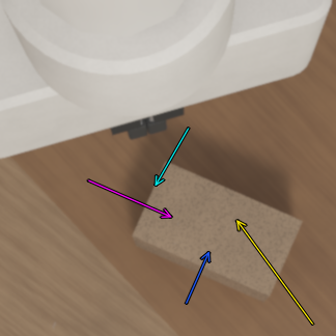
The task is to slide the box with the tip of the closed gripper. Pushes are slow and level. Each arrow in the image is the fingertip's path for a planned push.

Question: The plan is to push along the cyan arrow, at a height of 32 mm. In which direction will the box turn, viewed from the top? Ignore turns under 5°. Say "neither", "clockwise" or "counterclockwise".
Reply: counterclockwise
